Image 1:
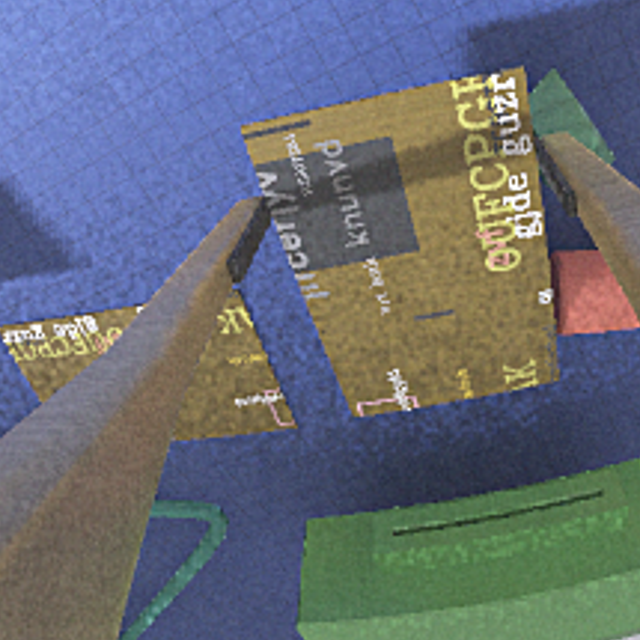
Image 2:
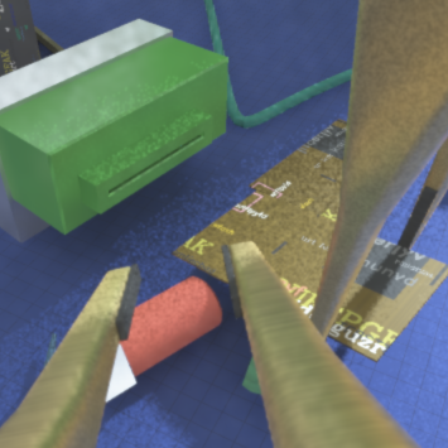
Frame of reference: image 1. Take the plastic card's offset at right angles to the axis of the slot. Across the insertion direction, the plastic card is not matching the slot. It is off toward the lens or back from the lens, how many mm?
Back from the lens, 19.4 mm.
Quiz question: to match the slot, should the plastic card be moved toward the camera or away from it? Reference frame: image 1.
Toward it
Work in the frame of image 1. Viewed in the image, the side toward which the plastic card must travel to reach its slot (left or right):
Right
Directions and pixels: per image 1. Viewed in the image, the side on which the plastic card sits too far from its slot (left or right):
Left
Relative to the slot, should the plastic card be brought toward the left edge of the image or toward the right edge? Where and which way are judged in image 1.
It should be brought toward the right edge.
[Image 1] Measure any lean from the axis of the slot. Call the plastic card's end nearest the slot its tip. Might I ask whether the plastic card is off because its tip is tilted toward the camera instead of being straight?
No
